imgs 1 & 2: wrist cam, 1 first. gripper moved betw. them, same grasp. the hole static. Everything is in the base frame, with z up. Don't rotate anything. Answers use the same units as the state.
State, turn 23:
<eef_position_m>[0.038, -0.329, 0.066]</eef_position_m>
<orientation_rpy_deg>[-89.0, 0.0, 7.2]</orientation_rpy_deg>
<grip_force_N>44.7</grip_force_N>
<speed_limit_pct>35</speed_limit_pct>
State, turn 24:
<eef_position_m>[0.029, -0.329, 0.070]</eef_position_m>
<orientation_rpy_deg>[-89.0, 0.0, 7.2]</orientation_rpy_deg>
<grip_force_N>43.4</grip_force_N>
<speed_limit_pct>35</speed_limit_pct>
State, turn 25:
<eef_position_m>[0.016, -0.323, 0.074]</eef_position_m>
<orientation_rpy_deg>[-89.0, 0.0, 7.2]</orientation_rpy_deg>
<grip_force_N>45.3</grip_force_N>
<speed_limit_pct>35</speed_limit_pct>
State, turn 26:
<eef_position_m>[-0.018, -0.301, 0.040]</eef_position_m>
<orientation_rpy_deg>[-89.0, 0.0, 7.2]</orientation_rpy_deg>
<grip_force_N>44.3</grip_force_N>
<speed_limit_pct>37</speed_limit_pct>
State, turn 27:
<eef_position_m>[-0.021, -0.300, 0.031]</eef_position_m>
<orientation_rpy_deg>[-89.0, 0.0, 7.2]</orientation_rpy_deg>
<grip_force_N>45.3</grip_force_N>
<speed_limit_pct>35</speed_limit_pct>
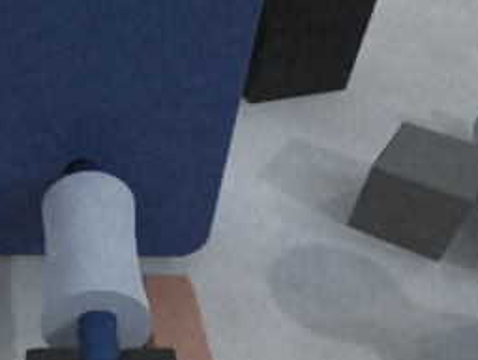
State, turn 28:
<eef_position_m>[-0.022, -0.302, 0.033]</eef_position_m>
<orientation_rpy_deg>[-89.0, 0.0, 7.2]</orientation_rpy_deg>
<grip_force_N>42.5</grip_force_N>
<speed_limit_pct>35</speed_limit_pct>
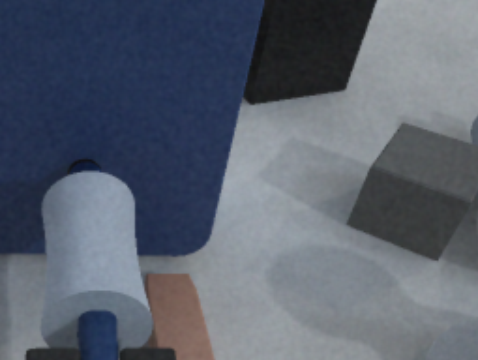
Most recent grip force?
42.5 N
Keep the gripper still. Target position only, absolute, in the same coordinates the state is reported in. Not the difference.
[-0.022, -0.302, 0.033]
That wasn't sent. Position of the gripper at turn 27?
[-0.021, -0.300, 0.031]
